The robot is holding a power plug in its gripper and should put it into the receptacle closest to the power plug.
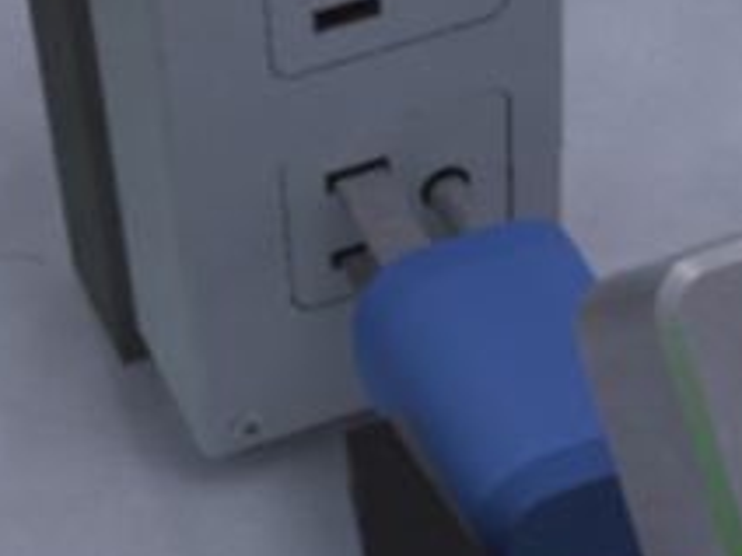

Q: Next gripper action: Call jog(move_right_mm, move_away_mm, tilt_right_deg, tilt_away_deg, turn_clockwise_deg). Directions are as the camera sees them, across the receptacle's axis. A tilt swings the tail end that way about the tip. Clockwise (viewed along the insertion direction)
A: jog(0.1, -0.2, 0, 0, 0)
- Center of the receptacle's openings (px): (399, 201)
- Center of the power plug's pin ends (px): (400, 204)
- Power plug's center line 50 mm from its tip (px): (577, 495)
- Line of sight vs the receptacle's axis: 47.7 degrees
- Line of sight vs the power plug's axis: 47.9 degrees
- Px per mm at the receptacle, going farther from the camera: 5.7
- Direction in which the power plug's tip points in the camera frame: [-0.42, -0.72, 0.55]
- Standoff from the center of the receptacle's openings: 0 mm
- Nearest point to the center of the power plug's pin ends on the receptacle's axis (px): (400, 202)
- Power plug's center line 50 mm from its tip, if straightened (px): (577, 494)
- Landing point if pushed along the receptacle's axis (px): (400, 203)
